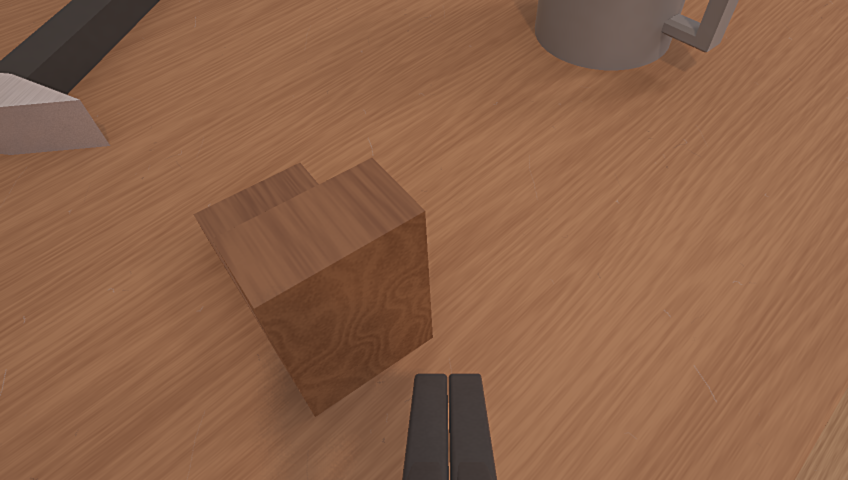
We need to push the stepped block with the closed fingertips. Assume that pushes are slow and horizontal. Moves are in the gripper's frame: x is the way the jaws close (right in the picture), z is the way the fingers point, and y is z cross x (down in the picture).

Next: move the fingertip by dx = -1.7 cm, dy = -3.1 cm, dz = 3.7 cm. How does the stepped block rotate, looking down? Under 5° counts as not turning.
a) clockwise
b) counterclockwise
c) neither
b

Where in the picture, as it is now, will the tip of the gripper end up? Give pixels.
(385, 229)

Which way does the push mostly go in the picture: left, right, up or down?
up

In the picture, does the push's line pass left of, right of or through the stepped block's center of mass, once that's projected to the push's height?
Right of it
